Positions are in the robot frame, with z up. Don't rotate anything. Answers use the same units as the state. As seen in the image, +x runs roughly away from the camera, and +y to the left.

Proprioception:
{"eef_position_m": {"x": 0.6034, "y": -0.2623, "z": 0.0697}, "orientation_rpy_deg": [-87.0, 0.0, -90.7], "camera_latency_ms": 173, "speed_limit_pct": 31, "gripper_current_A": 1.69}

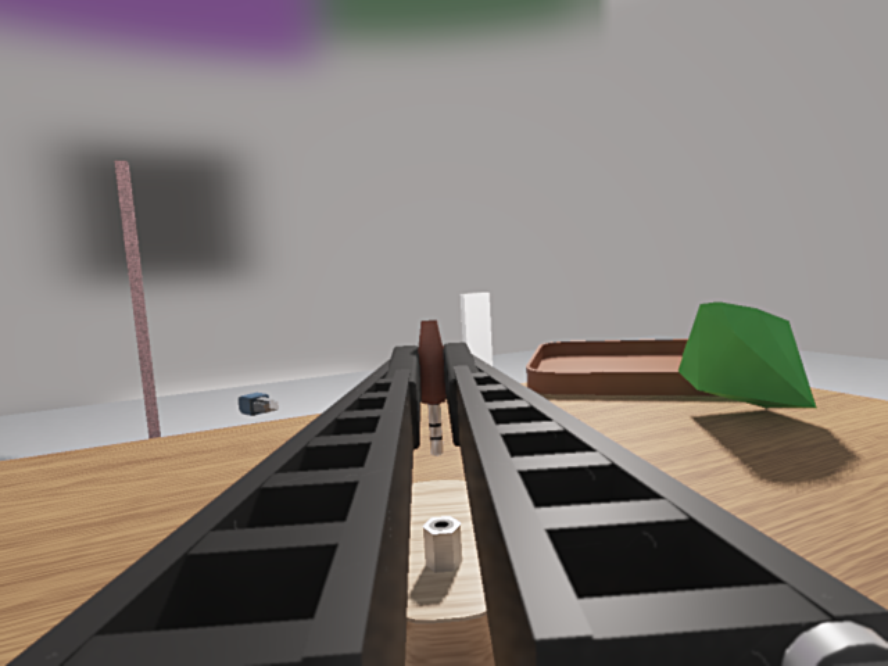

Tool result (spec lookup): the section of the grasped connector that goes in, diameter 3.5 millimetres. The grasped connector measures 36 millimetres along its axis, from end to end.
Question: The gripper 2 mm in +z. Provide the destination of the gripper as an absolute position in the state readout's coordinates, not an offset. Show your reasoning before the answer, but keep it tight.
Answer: Now at {"x": 0.6034, "y": -0.2623, "z": 0.0697}
Move by {"x": 0.0000, "y": 0.0000, "z": 0.0020}
x: 0.6034 + 0.0000 = 0.6034
y: -0.2623 + 0.0000 = -0.2623
z: 0.0697 + 0.0020 = 0.0717
Answer: {"x": 0.6034, "y": -0.2623, "z": 0.0717}
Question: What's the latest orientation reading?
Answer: [-87.0, 0.0, -90.7]
